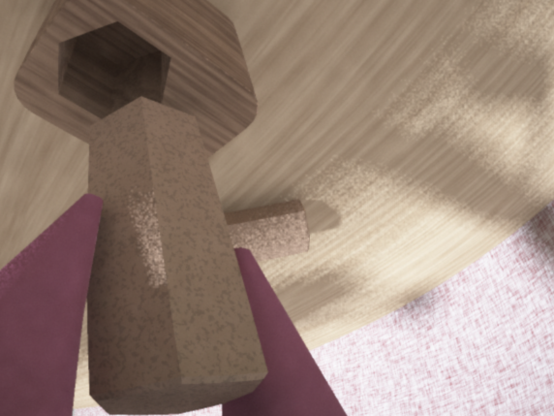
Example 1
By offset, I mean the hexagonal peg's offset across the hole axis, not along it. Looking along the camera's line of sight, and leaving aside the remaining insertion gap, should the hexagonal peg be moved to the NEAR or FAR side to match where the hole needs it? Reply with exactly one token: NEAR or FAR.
NEAR
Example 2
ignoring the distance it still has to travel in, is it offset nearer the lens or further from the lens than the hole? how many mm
further from the lens, 15.5 mm
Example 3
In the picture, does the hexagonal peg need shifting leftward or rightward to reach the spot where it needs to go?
It needs shifting leftward.
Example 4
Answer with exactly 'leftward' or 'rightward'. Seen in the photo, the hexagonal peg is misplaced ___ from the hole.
rightward
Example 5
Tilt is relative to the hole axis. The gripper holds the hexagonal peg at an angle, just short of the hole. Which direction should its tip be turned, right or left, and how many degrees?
Right, 6 degrees
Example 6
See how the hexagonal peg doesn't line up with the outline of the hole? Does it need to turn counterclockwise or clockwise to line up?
clockwise
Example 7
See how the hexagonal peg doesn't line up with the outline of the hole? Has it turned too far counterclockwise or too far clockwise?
counterclockwise
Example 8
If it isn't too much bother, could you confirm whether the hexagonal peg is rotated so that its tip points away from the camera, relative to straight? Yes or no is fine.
Yes
